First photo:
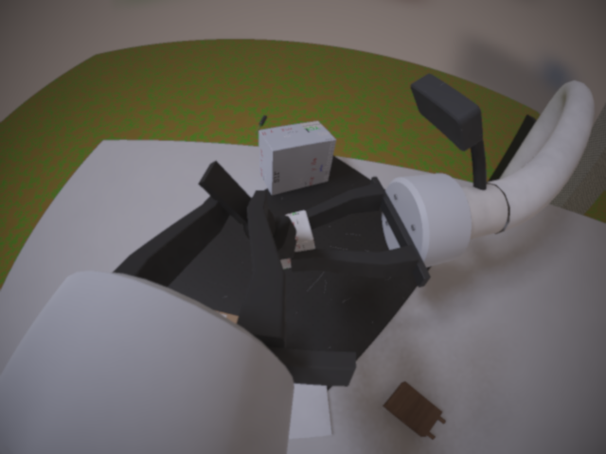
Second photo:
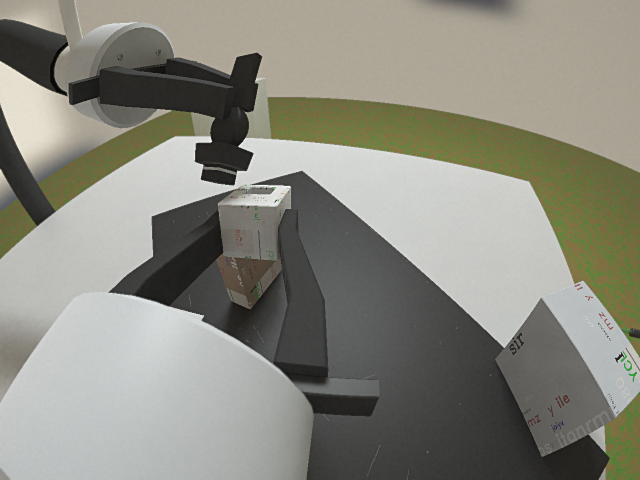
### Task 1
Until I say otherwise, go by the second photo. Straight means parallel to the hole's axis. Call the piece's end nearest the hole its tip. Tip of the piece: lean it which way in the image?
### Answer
Right
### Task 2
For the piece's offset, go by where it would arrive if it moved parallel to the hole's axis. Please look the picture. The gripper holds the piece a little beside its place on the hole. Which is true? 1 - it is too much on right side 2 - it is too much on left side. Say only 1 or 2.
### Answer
2
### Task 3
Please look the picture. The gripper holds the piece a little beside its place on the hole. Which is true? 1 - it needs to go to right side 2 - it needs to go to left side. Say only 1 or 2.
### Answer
1
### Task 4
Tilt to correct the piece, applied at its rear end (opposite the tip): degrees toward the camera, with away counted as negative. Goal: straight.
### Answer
17.3°
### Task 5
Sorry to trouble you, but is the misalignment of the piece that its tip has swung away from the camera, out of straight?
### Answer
No
